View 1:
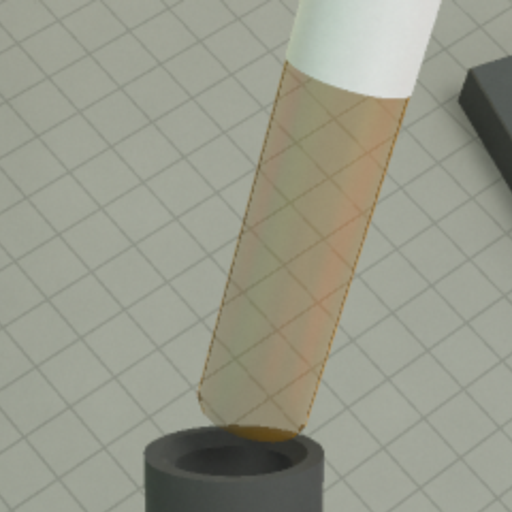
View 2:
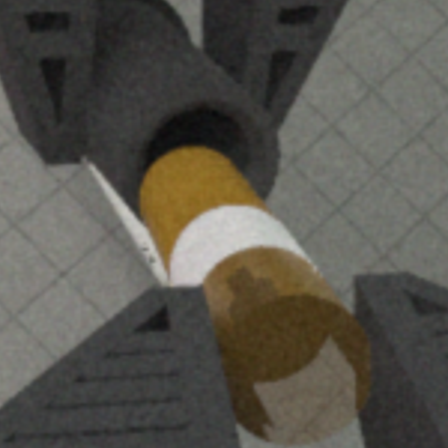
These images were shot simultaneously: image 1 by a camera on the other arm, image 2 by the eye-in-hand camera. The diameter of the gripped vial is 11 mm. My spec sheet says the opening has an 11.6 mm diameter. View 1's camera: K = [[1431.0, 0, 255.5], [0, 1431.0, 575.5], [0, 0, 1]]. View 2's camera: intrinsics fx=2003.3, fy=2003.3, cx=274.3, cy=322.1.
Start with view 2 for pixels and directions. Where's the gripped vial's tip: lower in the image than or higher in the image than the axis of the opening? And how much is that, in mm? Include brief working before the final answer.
Tip at [192, 199], opening at [201, 165]
Gap along the axis ≈ 2.8 mm
Pushed straight in, it lands at [183, 188]
Its miss has a component of 20.6 px toward the bottom of the picture
Scale that way ≈ 9.0 px/mm
Offset = 20.6 / 9.0 = 2.3 mm
Answer: 2.3 mm lower

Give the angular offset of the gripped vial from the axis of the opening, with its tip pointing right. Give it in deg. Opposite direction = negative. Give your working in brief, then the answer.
Tip at [192, 199]
50 mm back along its center line: [262, 315]
If it were straight, that would be at [395, 427]
The difference has a component of 125.2 px left
At about 11.83 px/mm, that's 125.2 / 11.83 = 10.6 mm
Its rear end leans asin(10.6 / 50) = 12° that way, so its tip points right
Answer: 12

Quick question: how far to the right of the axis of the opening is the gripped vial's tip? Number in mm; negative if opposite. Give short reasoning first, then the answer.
Tip at [192, 199], opening at [201, 165]
Gap along the axis ≈ 2.8 mm
Pushed straight in, it lands at [183, 188]
Its miss has a component of 18.9 px left
Scale that way ≈ 9.3 px/mm
Offset = 18.9 / 9.3 = 2.0 mm
Answer: -2.0

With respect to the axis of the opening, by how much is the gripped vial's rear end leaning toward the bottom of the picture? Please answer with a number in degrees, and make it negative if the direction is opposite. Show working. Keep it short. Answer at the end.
Tip at [192, 199]
50 mm back along its center line: [262, 315]
If it were straight, that would be at [395, 427]
The difference has a component of 121.9 px toward the top of the picture
At about 11.11 px/mm, that's 121.9 / 11.11 = 11.0 mm
Its rear end leans asin(11.0 / 50) = 13° that way, so its tip points toward the bottom of the picture
Answer: -13
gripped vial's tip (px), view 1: [250, 415]
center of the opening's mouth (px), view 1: [233, 451]
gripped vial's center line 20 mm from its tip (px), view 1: [306, 221]
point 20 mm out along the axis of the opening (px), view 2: [272, 240]
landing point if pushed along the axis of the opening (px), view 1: [250, 443]

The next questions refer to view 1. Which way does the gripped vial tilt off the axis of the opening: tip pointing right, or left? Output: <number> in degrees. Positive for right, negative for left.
-14

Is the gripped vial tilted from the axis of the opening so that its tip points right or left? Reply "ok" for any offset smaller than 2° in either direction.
left
